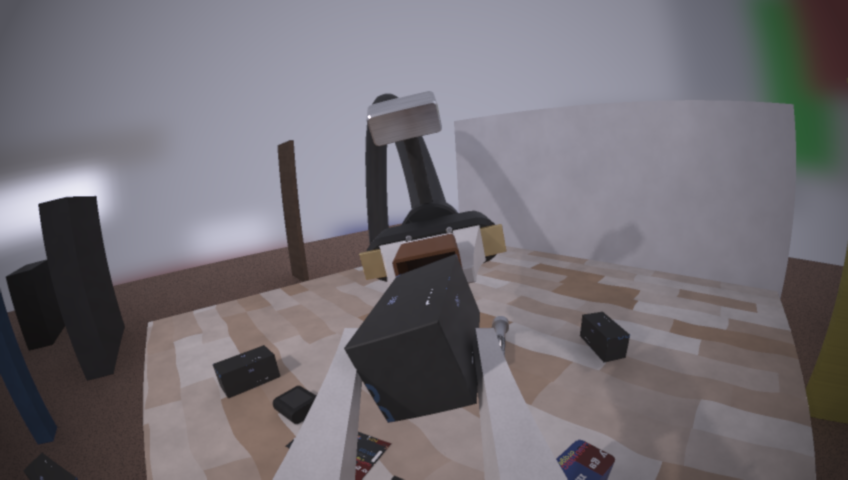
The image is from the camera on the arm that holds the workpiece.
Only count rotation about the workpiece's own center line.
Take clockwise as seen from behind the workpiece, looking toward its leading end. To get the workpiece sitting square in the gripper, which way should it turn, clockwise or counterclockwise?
Clockwise
